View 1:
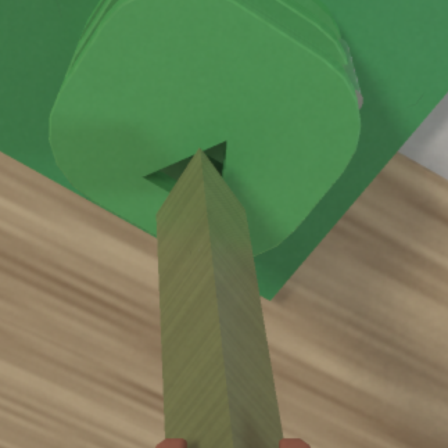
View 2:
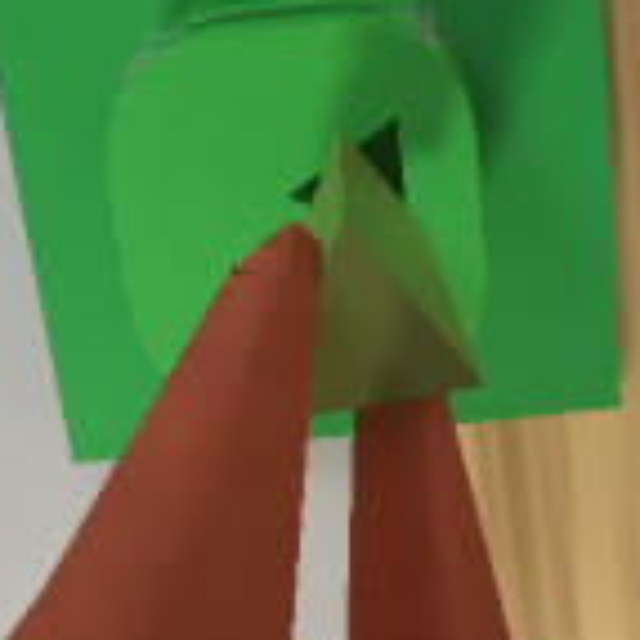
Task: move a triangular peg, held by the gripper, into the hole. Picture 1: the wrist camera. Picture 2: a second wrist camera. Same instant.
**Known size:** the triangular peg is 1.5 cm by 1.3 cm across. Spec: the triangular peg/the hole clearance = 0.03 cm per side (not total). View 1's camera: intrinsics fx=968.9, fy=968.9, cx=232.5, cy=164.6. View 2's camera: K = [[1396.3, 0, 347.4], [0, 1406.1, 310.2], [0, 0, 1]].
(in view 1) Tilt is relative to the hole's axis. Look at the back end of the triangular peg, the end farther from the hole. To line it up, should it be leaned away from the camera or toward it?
Toward it

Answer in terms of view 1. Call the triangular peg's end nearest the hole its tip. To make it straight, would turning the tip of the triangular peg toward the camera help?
No

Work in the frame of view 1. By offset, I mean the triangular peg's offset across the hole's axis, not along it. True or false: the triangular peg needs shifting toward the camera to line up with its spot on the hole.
False

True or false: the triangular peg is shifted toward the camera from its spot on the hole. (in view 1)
True

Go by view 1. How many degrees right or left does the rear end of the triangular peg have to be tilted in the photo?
6° left.

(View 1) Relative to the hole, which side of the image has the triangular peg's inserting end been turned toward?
Left

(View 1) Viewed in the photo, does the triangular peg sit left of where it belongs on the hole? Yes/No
No

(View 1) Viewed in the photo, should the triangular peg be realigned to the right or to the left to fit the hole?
Left

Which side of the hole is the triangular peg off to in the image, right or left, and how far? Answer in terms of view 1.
Right, 0.7 mm

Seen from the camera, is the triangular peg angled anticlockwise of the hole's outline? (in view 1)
Yes

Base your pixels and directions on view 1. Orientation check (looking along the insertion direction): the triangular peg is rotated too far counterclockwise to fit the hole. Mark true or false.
True

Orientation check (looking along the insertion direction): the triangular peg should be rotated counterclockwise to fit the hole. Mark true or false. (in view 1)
False
